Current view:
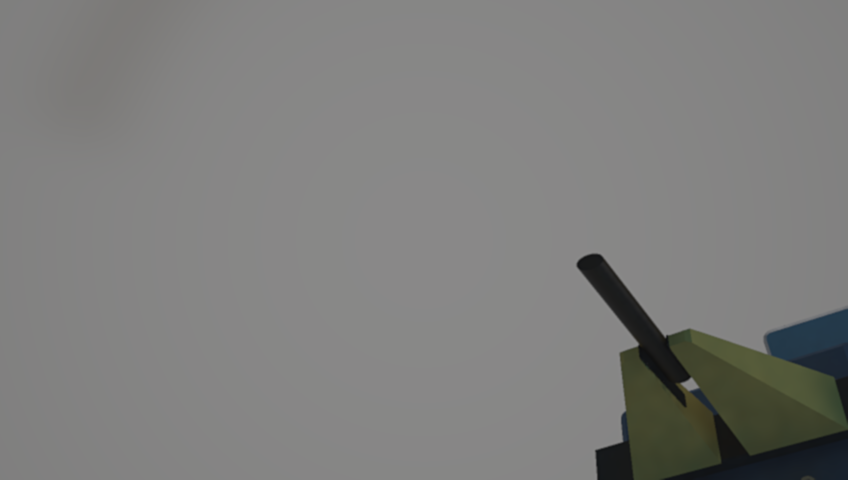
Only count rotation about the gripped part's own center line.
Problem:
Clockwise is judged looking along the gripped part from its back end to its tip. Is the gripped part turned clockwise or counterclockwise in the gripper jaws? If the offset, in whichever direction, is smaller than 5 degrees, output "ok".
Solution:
counterclockwise

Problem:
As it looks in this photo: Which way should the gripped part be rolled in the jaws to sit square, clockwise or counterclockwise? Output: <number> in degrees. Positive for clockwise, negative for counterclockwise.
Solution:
-18

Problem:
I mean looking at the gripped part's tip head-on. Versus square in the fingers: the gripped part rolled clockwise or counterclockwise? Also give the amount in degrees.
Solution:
clockwise, 18 degrees

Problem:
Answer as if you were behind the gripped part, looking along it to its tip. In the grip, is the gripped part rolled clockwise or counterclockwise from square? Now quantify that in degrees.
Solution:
counterclockwise, 18 degrees
